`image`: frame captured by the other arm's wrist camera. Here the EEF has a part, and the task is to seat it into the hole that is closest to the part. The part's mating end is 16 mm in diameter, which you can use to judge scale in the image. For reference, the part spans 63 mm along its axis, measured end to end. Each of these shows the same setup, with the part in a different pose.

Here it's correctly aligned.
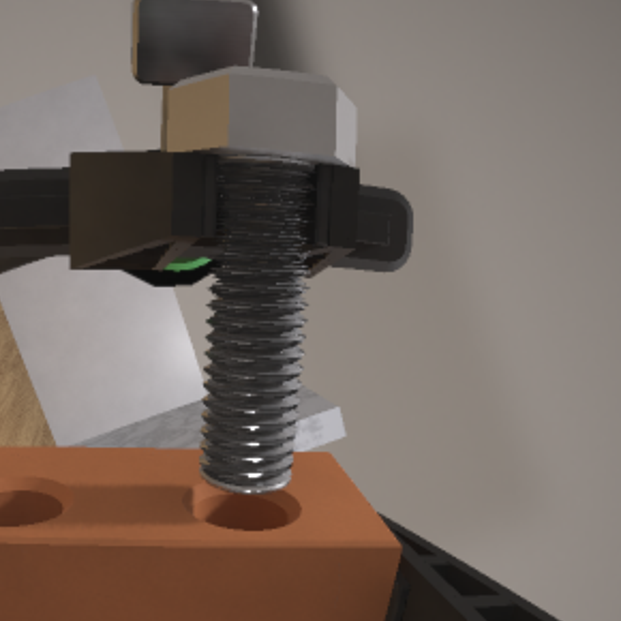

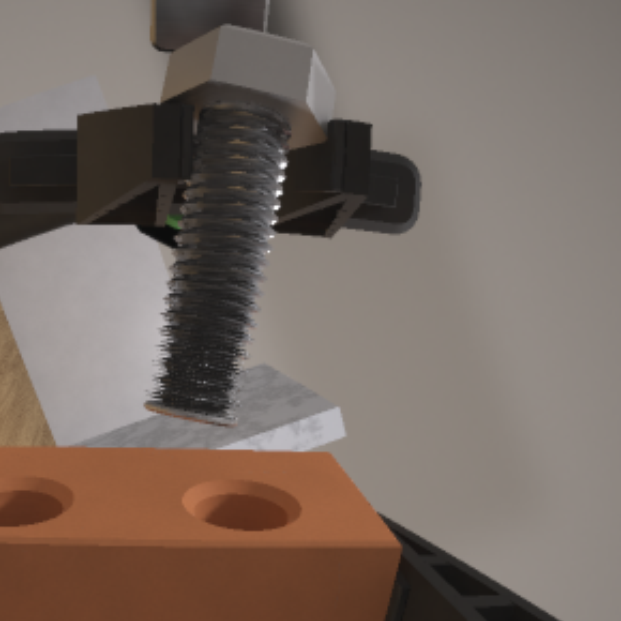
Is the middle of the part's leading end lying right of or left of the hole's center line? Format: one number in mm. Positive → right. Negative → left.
-9.6

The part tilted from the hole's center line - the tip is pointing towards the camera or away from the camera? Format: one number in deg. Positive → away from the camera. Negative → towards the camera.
-14
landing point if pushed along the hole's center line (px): [185, 501]
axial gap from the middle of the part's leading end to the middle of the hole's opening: 14.8 mm
